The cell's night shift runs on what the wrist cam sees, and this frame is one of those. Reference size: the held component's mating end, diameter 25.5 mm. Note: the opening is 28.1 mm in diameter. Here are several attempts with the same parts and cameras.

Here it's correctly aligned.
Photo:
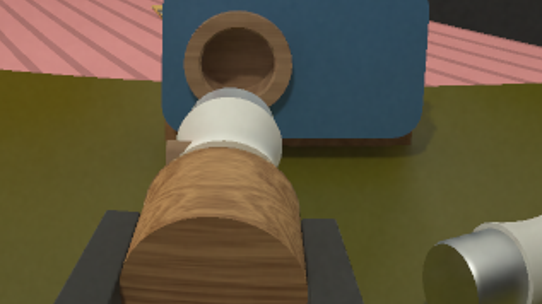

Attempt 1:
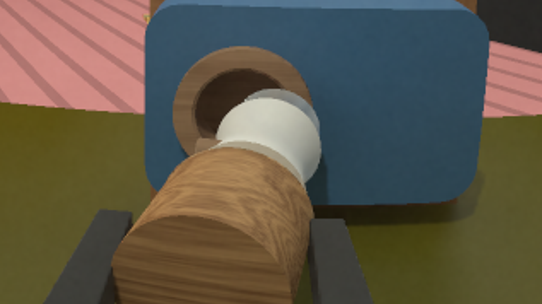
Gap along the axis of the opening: 3.6 mm

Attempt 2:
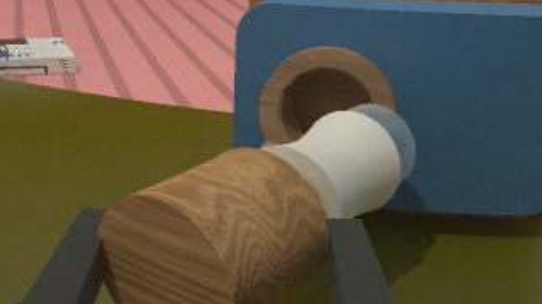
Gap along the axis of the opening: 12.8 mm

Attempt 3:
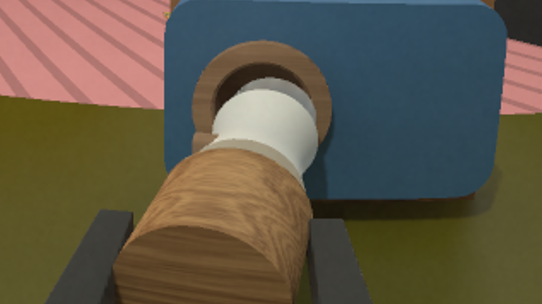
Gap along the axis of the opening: 5.5 mm
